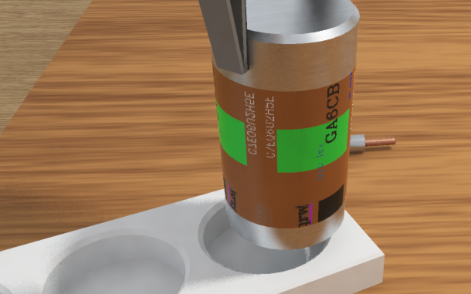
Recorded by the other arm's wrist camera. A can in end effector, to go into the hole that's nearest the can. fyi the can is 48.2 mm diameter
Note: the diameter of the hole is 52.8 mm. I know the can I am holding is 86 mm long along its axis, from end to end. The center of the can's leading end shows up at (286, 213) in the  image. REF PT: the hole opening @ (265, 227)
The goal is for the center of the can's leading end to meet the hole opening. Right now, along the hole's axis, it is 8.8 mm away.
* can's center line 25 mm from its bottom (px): (285, 163)
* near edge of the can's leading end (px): (289, 249)
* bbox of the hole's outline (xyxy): [202, 191, 327, 270]
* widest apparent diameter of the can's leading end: 107 px
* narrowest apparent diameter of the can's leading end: 69 px
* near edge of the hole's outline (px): (267, 270)
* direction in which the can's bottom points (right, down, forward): [-0.06, 0.74, 0.67]
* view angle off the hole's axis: 50.6°
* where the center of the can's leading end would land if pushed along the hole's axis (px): (287, 229)
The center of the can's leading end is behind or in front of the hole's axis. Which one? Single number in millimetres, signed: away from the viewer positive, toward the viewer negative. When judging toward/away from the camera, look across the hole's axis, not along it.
-2.2
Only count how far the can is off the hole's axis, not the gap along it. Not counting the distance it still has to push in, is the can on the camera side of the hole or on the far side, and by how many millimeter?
On the camera side, 2.2 mm.
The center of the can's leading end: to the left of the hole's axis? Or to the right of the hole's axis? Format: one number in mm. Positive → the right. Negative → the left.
8.9
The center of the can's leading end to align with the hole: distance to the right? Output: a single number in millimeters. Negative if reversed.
-8.9
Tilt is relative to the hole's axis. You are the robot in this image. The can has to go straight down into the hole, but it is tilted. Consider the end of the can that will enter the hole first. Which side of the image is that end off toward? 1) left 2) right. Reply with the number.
1
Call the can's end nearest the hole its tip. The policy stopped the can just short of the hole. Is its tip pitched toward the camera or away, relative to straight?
Its tip is pitched away from the camera.
